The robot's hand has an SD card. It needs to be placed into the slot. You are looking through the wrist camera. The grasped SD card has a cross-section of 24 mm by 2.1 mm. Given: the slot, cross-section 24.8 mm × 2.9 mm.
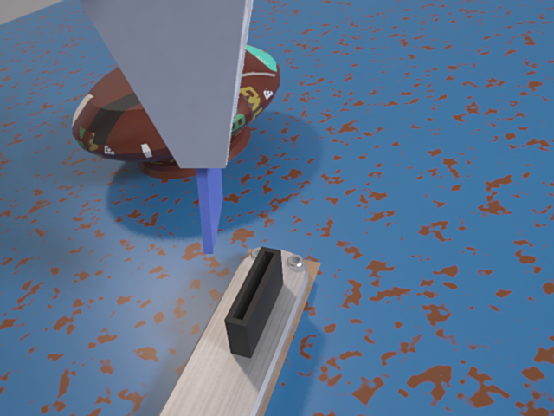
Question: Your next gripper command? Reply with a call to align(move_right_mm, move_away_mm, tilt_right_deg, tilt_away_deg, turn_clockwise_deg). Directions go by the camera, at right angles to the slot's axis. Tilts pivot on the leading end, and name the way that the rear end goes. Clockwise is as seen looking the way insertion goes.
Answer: align(7.8, 0.6, -5, -8, 19)
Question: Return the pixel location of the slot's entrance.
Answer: (254, 283)
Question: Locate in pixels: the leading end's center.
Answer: (214, 224)
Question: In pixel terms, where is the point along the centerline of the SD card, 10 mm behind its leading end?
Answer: (211, 188)
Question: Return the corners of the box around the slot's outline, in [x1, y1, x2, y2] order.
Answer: [231, 251, 274, 320]
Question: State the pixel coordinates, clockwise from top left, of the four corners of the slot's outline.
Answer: (264, 251), (274, 253), (242, 320), (231, 317)
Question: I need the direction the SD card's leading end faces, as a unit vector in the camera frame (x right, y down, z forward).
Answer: [0.00, 0.86, 0.52]
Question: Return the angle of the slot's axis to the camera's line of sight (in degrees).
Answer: 42
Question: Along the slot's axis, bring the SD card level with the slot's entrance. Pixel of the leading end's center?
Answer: (225, 289)
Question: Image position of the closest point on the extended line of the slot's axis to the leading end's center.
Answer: (246, 218)
